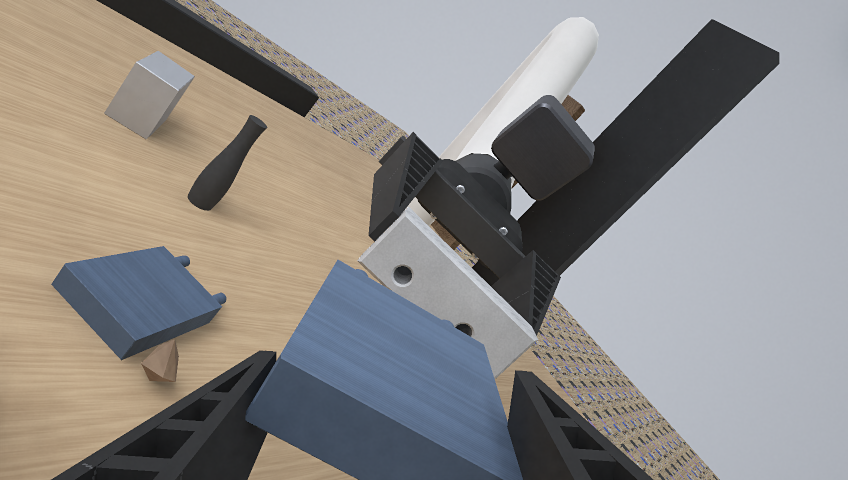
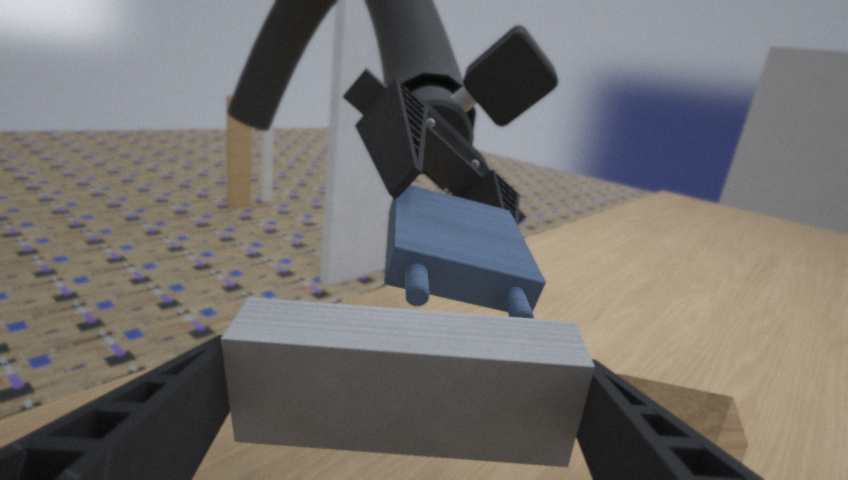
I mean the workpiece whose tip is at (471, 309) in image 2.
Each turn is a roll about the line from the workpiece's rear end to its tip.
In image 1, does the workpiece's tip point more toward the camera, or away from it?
Away
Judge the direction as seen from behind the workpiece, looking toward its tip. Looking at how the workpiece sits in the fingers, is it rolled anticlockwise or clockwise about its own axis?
Clockwise
